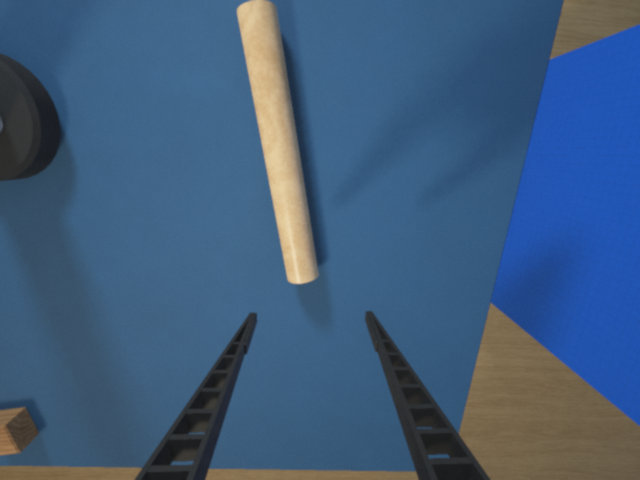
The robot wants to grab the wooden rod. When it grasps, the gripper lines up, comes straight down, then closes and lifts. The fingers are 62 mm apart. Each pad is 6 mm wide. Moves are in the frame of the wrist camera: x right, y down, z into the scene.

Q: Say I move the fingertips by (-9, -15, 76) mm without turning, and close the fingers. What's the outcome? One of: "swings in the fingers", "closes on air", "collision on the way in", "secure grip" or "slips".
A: secure grip

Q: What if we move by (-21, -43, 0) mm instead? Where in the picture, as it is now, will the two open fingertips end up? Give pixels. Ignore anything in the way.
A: (221, 242) and (329, 242)

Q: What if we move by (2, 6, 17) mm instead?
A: (265, 319) and (363, 318)

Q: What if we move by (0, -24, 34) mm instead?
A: (267, 269) and (357, 269)

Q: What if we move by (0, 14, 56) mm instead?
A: (272, 315) and (354, 314)

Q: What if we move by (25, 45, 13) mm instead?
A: (301, 385) and (401, 383)

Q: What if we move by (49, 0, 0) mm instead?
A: (343, 317) and (450, 315)

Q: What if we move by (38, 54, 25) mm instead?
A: (323, 389) and (416, 387)
